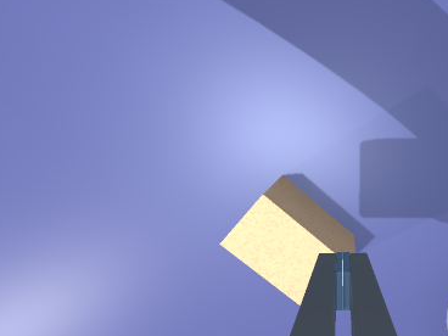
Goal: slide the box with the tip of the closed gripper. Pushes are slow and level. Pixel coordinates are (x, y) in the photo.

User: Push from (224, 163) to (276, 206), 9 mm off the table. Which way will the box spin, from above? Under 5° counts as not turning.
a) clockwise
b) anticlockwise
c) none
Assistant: c
